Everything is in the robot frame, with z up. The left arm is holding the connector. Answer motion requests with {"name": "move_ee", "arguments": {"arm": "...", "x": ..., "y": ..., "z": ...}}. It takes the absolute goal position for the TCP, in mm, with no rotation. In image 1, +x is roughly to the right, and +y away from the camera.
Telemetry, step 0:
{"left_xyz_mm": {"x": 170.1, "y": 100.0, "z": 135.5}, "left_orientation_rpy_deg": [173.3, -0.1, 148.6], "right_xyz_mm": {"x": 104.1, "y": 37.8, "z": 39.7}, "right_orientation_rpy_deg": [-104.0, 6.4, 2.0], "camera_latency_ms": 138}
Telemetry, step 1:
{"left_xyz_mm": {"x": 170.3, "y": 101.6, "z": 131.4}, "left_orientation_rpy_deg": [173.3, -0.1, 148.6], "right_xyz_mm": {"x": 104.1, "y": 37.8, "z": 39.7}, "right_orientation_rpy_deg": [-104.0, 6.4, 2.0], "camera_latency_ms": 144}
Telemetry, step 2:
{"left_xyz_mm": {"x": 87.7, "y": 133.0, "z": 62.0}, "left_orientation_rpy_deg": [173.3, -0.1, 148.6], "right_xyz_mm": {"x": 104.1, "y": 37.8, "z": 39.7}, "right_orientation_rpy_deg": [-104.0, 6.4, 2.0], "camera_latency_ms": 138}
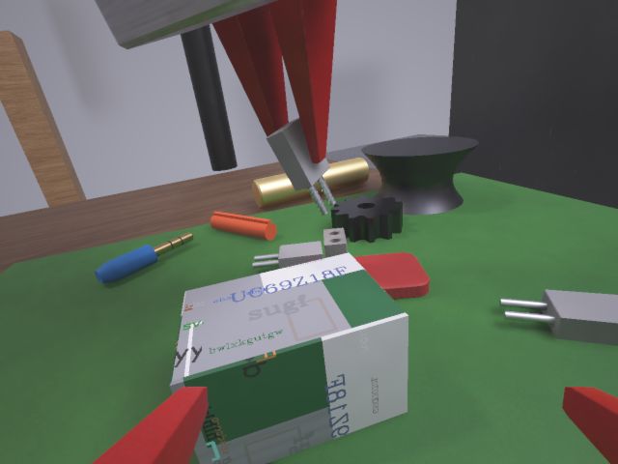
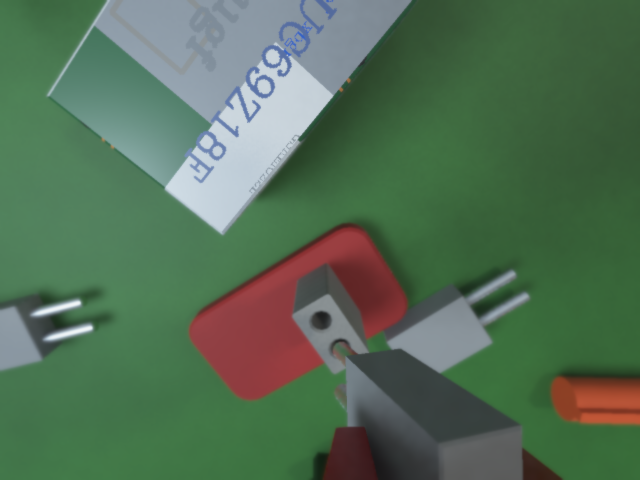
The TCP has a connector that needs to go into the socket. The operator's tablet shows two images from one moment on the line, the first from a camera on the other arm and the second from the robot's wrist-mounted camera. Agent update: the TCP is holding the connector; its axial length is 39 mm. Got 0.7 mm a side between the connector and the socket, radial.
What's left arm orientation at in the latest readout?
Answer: [173.3, -0.1, 148.6]

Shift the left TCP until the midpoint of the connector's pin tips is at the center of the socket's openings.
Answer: {"name": "move_ee", "arguments": {"arm": "left", "x": 89.0, "y": 132.3, "z": 48.9}}
